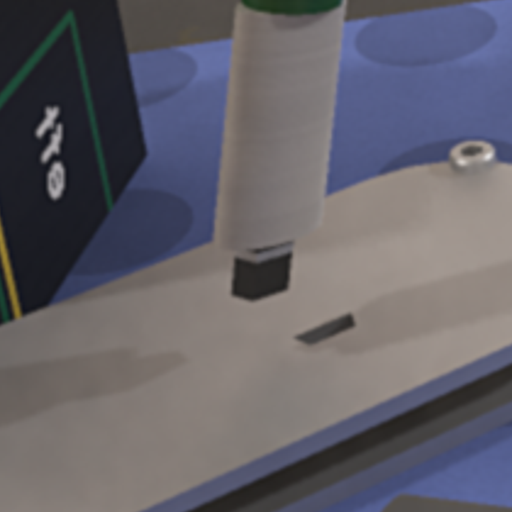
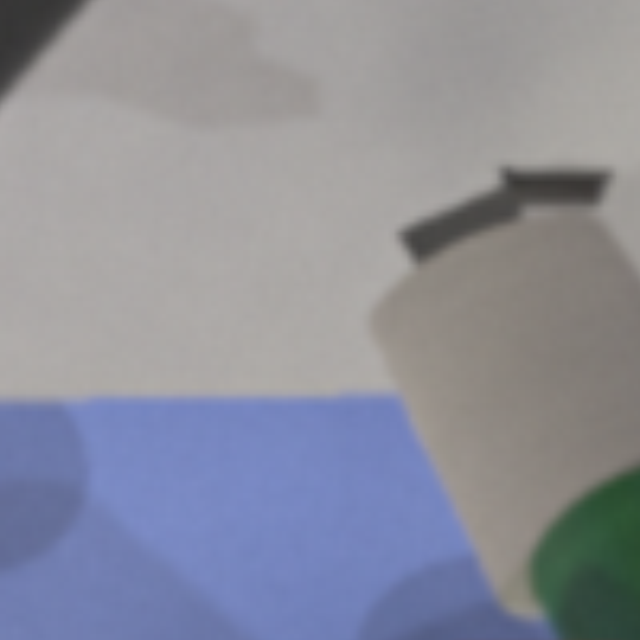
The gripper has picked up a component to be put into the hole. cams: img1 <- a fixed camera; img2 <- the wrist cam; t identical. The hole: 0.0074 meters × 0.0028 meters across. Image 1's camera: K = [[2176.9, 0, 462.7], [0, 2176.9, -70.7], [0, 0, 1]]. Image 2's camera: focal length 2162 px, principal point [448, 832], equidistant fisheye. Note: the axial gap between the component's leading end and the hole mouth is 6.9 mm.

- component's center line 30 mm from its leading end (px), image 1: [289, 24]
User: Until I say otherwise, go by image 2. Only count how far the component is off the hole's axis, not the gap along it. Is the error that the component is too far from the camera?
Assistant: No
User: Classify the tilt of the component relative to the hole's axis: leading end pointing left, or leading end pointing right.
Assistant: left
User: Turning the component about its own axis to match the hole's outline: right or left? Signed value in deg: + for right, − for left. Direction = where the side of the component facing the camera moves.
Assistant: 19
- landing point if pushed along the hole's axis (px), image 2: [455, 169]
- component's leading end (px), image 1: [262, 292]
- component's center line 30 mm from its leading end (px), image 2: [627, 510]
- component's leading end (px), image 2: [455, 223]
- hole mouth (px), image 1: [327, 330]
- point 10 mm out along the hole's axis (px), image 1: [314, 251]
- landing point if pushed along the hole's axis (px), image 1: [272, 346]
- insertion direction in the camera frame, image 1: [0.12, 0.92, 0.38]
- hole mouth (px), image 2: [554, 187]
